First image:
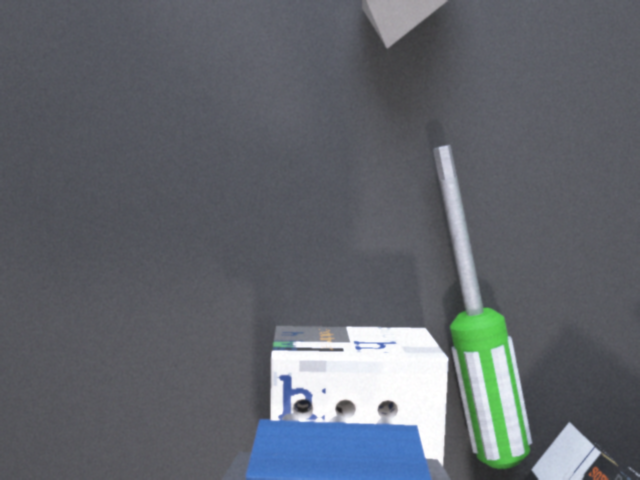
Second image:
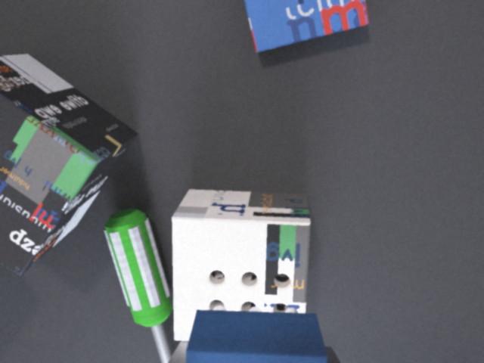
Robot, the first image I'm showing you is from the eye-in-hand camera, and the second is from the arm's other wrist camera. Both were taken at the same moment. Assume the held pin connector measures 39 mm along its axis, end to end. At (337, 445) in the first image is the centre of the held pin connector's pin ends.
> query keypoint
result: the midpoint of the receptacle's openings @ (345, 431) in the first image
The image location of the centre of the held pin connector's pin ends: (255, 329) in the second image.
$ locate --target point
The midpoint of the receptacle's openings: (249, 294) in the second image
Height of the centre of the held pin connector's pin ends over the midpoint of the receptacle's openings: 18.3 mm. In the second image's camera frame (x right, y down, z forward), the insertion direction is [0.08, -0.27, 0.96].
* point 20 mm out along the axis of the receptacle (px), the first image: (349, 461)
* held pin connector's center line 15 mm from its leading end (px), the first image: (336, 476)
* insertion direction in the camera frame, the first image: [-0.03, -0.12, 0.99]
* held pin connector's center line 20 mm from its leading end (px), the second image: (255, 360)
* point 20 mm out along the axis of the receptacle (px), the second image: (245, 322)
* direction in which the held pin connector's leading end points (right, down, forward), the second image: [0.02, -0.20, 0.98]
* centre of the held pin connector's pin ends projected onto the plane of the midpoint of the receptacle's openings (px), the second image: (257, 303)
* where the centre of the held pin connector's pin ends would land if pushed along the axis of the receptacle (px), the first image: (333, 419)

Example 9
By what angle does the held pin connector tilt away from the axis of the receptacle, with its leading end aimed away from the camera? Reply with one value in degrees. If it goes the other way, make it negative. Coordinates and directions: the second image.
4.7

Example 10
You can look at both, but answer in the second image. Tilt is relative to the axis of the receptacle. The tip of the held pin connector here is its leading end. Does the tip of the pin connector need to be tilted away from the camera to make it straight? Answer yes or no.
no

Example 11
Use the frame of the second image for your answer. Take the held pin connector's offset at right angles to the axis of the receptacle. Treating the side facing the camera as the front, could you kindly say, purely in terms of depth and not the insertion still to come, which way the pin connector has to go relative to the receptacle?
Toward the front

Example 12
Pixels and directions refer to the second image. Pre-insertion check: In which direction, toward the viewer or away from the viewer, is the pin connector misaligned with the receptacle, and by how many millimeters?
Away from the viewer, 3.1 mm

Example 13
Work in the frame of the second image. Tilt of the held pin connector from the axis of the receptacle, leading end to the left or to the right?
left

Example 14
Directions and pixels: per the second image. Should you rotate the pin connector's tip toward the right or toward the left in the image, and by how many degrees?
Toward the right, 2.5°
